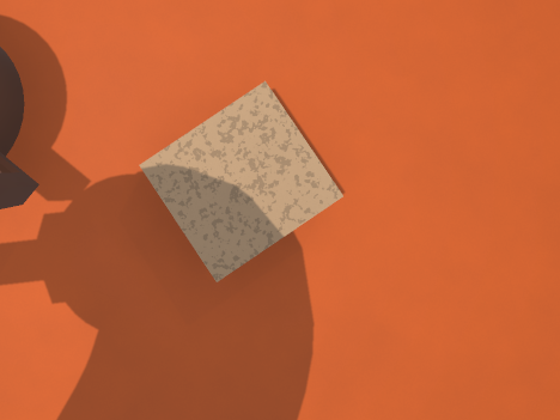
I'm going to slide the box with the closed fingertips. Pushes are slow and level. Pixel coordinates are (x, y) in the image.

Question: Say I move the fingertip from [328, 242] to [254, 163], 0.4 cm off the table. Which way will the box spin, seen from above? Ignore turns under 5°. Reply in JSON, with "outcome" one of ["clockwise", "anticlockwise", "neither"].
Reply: {"outcome": "anticlockwise"}
